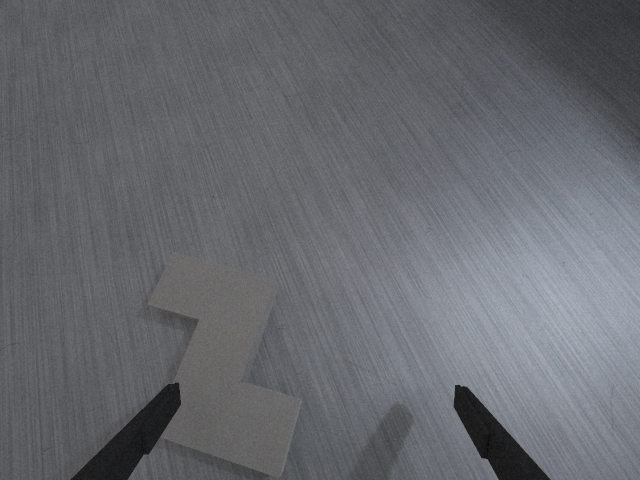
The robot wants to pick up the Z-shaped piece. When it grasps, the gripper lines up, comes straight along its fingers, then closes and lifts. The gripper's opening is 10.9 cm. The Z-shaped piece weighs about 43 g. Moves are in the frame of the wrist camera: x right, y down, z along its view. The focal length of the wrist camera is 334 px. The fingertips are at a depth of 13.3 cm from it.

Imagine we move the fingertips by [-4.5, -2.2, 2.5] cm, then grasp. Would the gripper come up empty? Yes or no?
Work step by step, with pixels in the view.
Open fingertips: [108, 323] and [337, 324]
Their height above the table: 1.0 cm
Way in: clear.
The fingers overlap it by 0.7 cm from their tips.
Width at the pads: 3.8 cm
Once gripped, the pads press on it about 15° from head-on.
Weight: about 43 g
Center of mass: [223, 351]
The pads can hold that.
Answer: No

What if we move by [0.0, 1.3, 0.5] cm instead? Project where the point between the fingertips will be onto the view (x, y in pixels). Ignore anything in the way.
[315, 419]

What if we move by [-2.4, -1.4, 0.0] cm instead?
[254, 359]

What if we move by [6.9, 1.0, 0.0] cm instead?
[488, 419]

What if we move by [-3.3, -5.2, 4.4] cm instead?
[254, 257]

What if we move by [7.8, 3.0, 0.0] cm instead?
[510, 469]

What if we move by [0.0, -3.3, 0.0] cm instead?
[315, 312]
